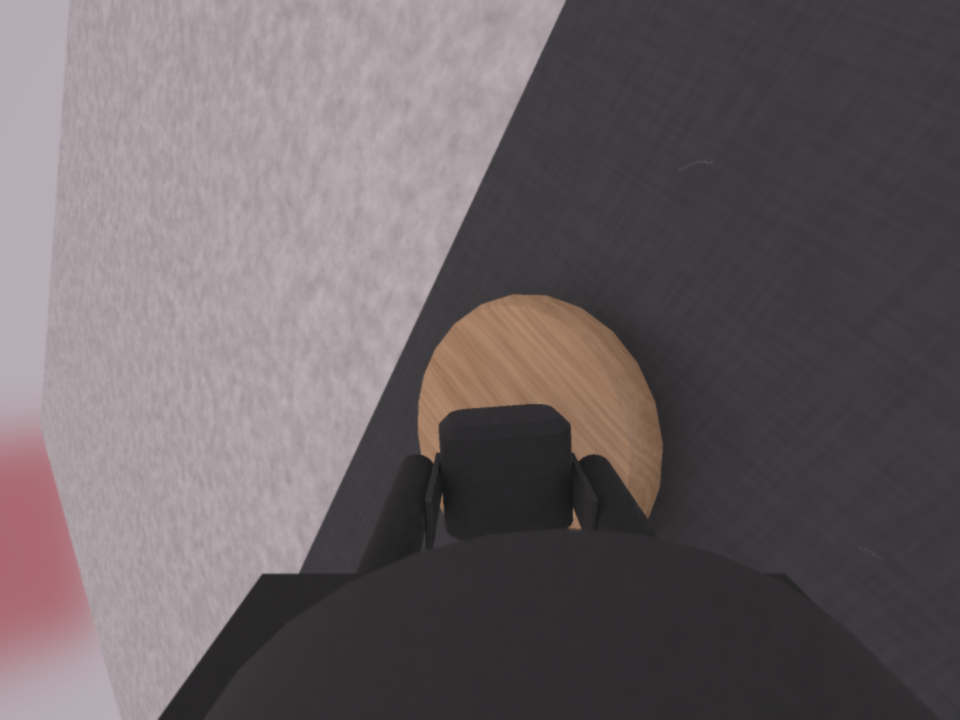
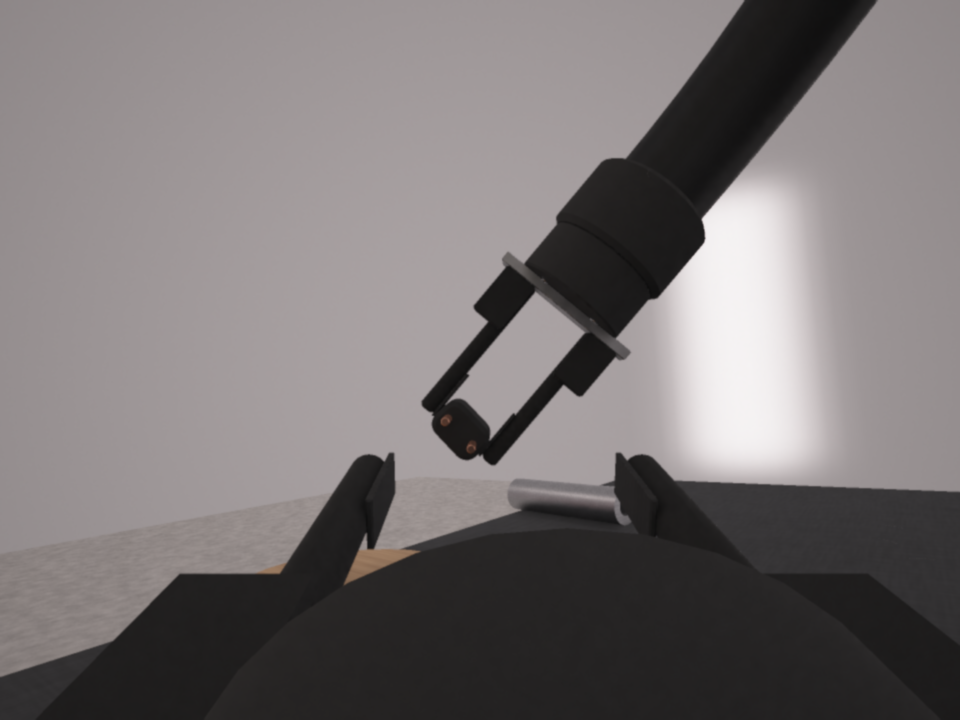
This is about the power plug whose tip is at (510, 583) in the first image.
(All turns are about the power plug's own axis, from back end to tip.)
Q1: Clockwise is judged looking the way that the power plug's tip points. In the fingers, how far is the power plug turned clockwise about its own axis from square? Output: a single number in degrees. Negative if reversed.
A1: -6.3

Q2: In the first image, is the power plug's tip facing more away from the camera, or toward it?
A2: Away

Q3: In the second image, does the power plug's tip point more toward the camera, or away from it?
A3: Toward

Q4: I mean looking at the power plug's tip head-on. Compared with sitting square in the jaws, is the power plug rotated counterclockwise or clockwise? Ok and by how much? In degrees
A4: Clockwise, 6.3 degrees
